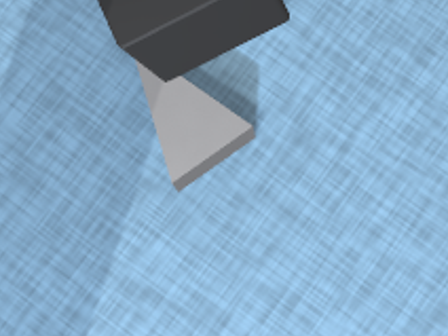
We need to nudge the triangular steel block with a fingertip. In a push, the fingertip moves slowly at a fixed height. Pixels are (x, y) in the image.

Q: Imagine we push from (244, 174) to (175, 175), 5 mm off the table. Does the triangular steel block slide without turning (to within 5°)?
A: No.
